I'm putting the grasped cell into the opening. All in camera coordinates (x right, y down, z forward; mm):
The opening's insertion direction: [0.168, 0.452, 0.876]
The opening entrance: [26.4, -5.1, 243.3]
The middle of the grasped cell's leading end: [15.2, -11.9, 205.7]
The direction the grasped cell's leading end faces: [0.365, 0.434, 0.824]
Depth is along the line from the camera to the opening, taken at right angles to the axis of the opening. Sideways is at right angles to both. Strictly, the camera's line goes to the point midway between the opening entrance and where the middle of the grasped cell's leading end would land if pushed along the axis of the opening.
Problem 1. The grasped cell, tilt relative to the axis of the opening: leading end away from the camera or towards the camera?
Towards
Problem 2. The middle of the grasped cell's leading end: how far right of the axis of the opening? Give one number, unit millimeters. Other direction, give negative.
-6
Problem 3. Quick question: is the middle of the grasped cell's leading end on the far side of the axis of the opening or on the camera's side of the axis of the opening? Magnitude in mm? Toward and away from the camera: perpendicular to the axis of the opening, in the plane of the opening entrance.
Camera's side, 11 mm
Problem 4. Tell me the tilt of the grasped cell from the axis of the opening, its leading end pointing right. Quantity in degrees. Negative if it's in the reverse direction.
11.6
